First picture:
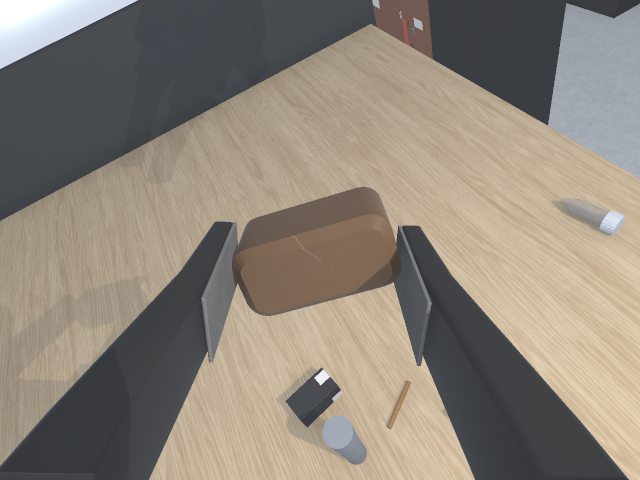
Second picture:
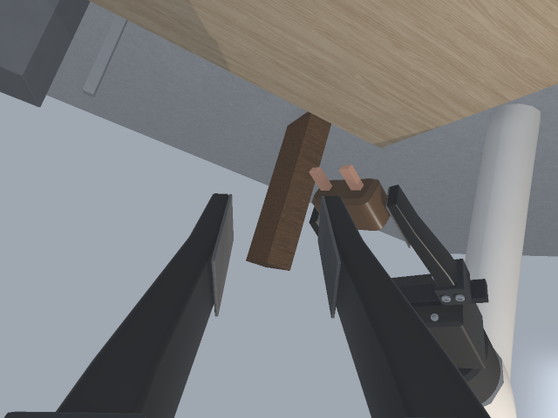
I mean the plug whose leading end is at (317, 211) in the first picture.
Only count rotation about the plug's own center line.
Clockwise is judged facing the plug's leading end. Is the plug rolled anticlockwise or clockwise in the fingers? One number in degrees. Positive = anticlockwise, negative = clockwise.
-18.8
